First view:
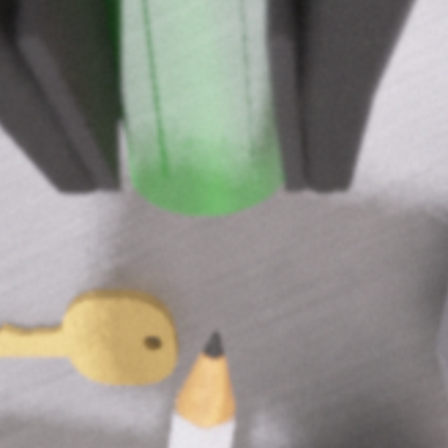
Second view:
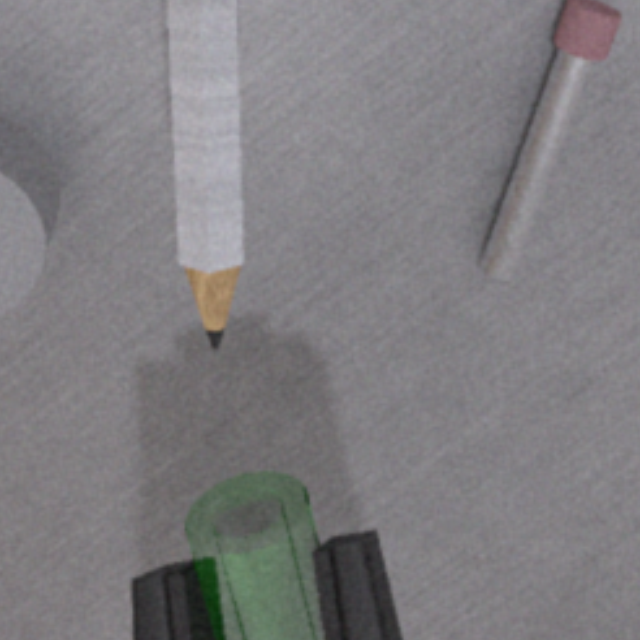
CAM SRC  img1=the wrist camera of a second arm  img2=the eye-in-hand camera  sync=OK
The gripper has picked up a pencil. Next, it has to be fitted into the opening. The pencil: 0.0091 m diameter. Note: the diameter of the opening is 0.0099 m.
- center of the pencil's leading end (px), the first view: x=216, y=334
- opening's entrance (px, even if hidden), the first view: x=209, y=168
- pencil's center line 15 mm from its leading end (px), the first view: x=203, y=416
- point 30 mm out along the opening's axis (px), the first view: x=227, y=366
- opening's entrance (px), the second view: x=247, y=510
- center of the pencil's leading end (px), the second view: x=215, y=347
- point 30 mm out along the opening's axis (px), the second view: x=198, y=319
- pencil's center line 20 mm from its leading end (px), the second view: x=210, y=204
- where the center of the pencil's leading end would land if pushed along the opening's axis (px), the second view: x=255, y=506
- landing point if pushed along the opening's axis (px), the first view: x=198, y=164

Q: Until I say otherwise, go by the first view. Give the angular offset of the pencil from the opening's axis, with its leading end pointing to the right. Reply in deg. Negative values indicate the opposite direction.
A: 10.4

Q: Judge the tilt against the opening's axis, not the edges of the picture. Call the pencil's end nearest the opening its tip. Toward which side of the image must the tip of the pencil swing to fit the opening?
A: Left

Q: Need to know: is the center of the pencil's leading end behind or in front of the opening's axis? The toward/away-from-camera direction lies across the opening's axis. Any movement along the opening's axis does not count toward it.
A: behind
